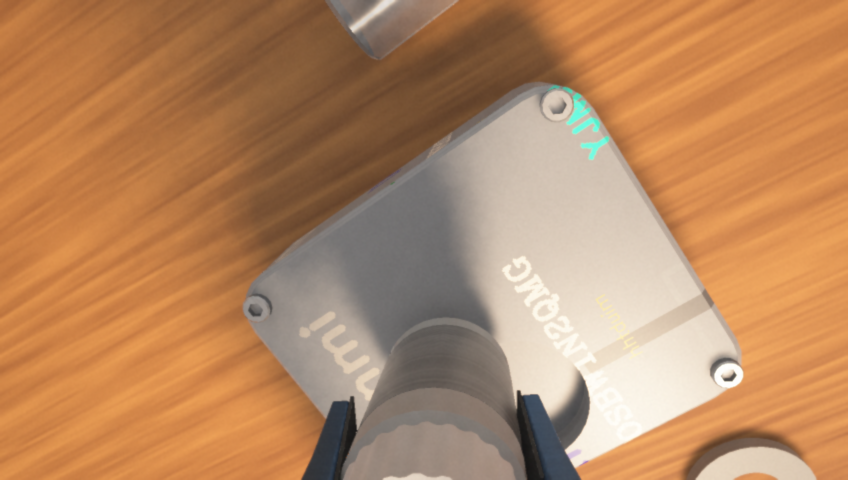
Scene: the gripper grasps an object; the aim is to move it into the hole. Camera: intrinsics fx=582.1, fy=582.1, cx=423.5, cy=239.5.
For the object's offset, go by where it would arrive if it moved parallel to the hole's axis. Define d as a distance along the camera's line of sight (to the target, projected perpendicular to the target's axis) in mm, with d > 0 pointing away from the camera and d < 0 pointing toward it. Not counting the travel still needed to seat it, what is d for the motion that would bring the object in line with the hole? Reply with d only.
10.9
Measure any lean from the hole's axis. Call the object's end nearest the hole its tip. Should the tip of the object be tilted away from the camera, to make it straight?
No
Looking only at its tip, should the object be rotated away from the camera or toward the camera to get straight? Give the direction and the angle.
Toward the camera, 8°
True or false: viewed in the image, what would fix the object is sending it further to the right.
True
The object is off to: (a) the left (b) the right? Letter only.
a
